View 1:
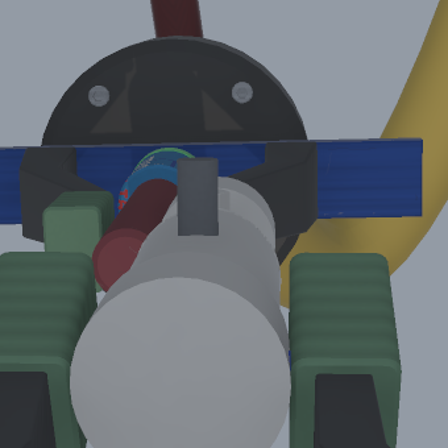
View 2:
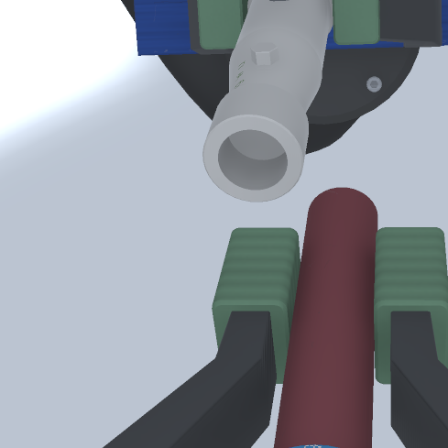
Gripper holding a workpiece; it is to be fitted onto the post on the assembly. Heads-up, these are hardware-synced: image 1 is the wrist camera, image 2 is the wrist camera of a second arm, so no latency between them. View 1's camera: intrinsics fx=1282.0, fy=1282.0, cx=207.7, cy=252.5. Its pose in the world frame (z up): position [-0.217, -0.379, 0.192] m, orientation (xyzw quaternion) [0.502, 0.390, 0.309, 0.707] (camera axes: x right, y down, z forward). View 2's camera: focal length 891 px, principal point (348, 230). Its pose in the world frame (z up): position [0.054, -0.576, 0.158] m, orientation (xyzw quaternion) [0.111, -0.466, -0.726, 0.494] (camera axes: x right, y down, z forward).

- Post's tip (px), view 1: (126, 265)
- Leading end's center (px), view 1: (219, 231)
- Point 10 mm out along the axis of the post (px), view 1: (119, 278)
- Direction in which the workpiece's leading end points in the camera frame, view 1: [0.05, -0.19, 0.98]
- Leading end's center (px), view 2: (252, 160)
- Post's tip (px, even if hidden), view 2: (343, 213)
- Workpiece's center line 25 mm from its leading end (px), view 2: (269, 96)
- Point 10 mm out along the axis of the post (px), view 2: (345, 183)
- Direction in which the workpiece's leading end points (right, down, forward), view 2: [-0.04, 0.57, -0.82]
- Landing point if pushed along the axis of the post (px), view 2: (247, 180)
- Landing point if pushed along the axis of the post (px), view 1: (221, 224)
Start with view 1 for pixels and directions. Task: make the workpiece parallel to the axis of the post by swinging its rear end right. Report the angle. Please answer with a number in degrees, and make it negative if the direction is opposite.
0
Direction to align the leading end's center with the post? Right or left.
Left
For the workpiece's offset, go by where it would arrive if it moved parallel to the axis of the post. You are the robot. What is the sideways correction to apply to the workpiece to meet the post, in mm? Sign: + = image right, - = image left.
-15.7 mm
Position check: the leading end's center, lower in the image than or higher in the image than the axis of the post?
Higher
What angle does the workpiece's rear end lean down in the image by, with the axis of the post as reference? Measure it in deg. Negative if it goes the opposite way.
-1
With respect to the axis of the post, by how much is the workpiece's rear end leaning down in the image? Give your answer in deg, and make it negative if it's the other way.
-1
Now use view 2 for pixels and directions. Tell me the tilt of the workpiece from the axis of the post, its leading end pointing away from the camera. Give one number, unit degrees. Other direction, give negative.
1
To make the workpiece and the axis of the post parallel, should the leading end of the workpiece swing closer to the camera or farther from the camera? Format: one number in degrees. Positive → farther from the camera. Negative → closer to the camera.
-1
